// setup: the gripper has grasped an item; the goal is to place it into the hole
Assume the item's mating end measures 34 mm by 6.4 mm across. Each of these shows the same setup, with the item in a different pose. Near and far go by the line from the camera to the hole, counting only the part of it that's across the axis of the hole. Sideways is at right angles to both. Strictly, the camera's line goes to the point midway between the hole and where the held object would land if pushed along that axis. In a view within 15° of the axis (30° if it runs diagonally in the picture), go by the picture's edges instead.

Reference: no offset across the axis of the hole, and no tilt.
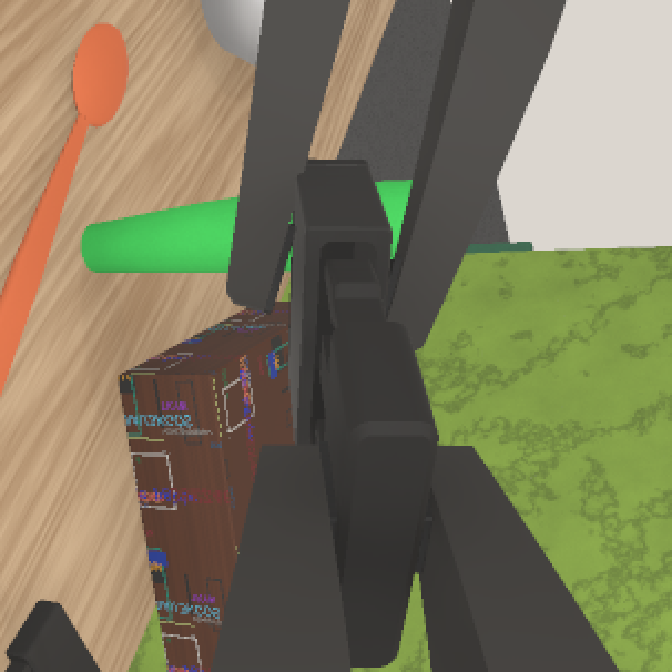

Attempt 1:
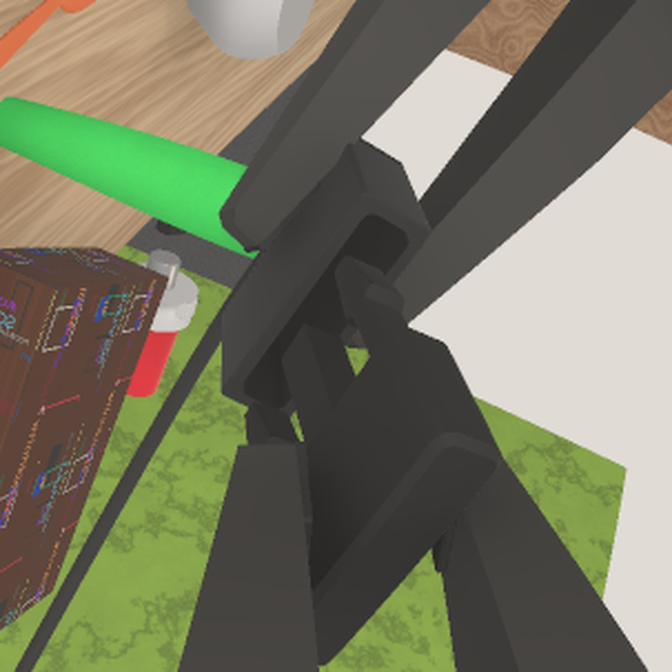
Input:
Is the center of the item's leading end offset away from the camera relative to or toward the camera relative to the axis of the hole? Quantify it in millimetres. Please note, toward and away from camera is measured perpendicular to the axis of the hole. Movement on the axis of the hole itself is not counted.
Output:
away, 3 mm
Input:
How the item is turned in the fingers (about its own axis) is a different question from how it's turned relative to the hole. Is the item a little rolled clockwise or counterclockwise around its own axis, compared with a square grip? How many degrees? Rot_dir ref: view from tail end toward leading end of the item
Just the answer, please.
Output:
clockwise, 27°
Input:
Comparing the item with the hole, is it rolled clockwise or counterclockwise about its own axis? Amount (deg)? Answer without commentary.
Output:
counterclockwise, 4°
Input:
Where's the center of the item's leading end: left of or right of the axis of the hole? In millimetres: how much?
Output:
left, 2 mm
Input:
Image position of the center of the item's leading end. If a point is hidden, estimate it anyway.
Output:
(310, 346)
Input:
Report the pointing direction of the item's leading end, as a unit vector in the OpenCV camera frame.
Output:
[-0.04, -0.61, 0.79]

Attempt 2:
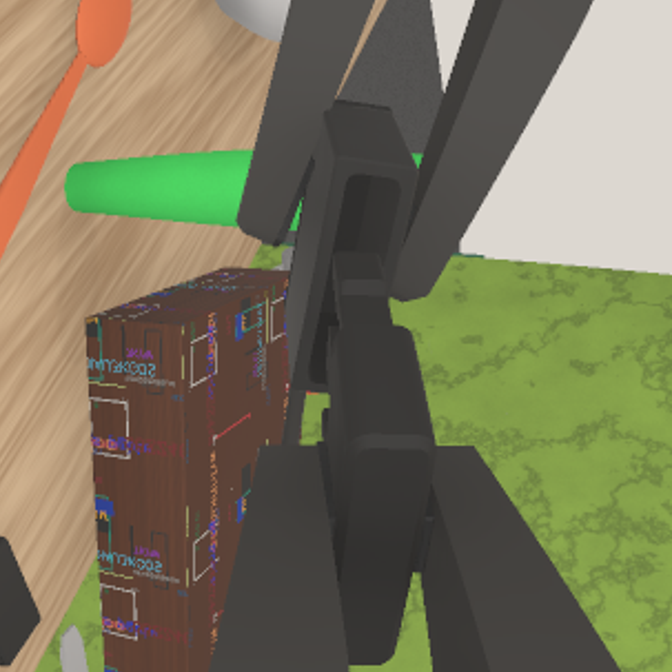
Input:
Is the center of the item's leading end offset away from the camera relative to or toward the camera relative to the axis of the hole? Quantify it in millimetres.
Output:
away, 6 mm
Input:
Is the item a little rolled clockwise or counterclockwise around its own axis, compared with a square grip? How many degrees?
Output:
0°
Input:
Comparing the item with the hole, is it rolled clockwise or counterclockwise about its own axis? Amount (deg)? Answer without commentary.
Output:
counterclockwise, 7°
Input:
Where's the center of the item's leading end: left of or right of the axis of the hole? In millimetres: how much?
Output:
left, 2 mm
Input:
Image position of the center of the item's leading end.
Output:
(349, 343)
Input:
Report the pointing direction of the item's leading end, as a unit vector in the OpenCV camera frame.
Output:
[0.11, -0.63, 0.77]

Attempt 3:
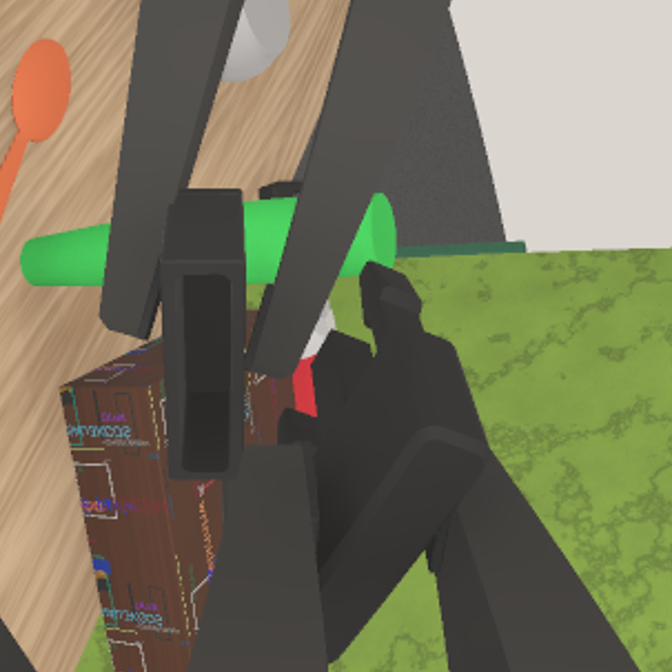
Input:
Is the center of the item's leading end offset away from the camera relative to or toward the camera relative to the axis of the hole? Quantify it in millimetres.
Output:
toward, 4 mm
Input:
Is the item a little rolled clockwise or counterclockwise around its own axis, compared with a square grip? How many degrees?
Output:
clockwise, 23°
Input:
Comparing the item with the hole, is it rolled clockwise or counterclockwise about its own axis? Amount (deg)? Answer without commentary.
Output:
clockwise, 23°
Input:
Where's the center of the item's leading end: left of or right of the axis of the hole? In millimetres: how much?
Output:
right, 20 mm
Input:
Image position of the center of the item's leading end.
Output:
(339, 352)
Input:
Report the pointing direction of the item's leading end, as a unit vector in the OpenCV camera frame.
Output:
[0.08, -0.59, 0.81]

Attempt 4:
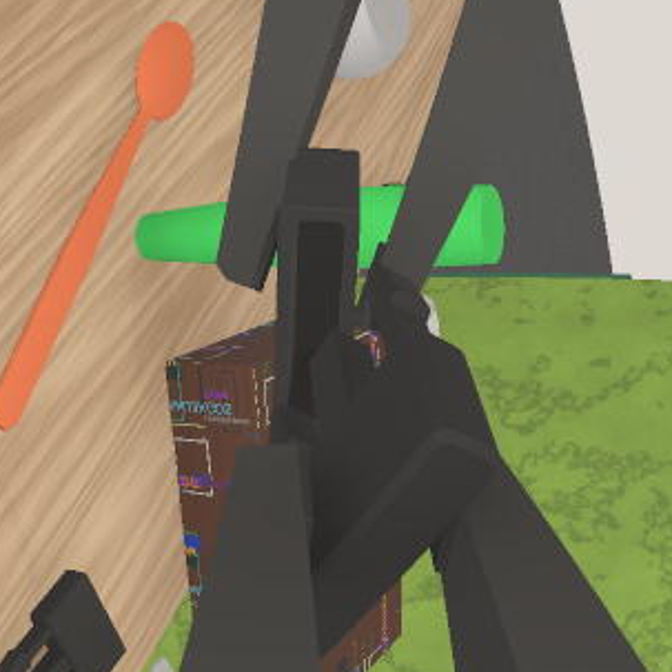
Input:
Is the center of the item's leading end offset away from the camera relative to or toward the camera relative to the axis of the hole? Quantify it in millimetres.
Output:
toward, 1 mm
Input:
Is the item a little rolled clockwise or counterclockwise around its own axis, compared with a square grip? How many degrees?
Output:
clockwise, 29°
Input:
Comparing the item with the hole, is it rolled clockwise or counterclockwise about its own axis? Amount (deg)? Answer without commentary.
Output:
clockwise, 29°
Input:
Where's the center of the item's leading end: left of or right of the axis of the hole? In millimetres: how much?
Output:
right, 4 mm
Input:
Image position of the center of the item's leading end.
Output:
(339, 352)
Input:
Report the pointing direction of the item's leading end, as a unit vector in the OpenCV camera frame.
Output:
[0.08, -0.58, 0.81]

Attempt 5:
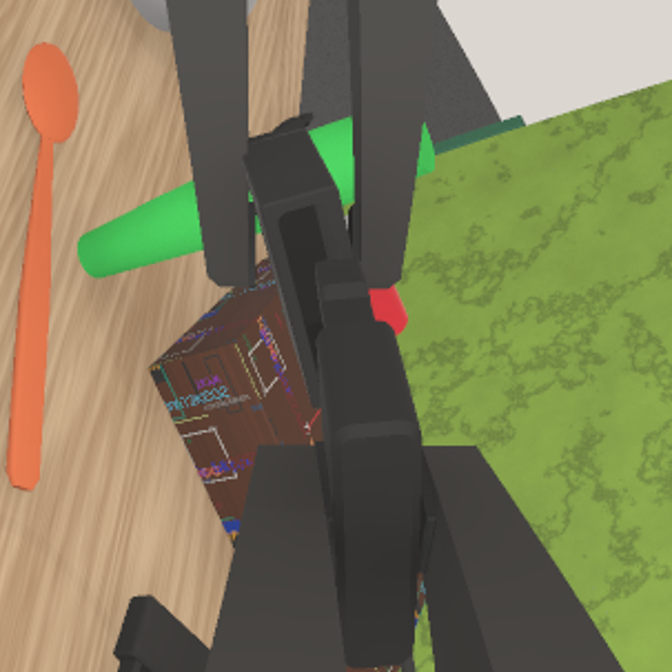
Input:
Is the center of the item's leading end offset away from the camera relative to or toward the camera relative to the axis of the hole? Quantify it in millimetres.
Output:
0 mm
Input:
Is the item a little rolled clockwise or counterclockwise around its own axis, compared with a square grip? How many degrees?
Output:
counterclockwise, 6°
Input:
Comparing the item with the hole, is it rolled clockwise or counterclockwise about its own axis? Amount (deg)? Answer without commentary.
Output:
clockwise, 8°
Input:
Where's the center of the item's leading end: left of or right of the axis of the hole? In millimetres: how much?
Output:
0 mm
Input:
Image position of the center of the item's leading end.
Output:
(342, 352)
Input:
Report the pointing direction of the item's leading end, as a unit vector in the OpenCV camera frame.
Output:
[0.08, -0.58, 0.81]

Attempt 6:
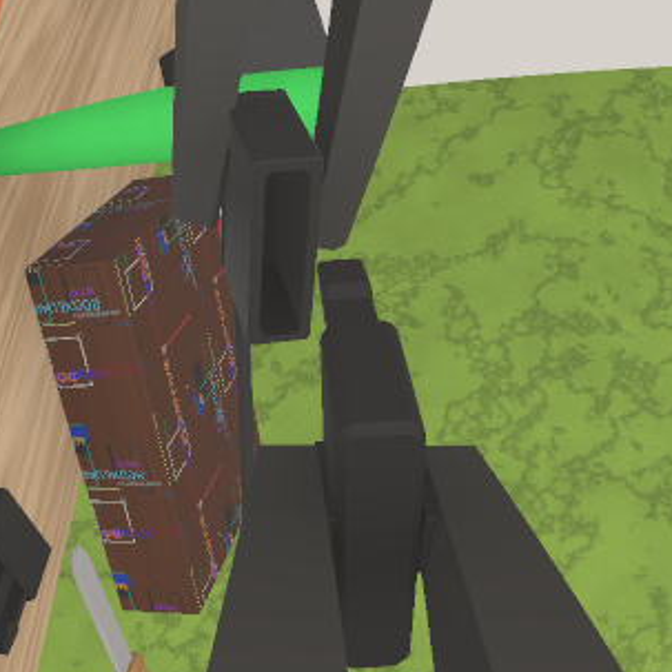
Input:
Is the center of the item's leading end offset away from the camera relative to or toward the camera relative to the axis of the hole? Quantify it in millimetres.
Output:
toward, 6 mm
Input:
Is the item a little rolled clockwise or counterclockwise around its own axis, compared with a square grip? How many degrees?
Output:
counterclockwise, 5°
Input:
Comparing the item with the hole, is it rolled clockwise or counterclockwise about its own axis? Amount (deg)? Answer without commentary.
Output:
counterclockwise, 5°
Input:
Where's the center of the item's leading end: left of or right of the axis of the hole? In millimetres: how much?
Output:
right, 3 mm
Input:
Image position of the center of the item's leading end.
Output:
(342, 352)
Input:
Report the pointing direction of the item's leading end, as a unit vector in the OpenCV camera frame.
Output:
[0.08, -0.58, 0.81]

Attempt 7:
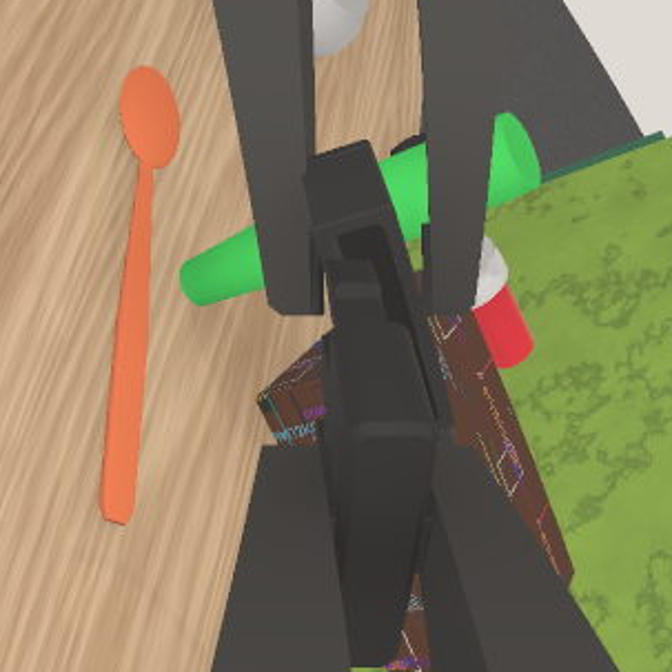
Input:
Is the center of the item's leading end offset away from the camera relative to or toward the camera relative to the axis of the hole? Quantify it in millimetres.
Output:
away, 1 mm
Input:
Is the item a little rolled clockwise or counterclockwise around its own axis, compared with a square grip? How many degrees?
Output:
0°
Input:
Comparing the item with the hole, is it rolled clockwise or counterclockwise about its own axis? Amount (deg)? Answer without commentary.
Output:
clockwise, 20°
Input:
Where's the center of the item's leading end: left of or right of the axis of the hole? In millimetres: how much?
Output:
left, 7 mm
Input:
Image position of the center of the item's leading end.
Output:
(342, 352)
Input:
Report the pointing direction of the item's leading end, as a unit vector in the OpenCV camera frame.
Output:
[0.08, -0.58, 0.81]
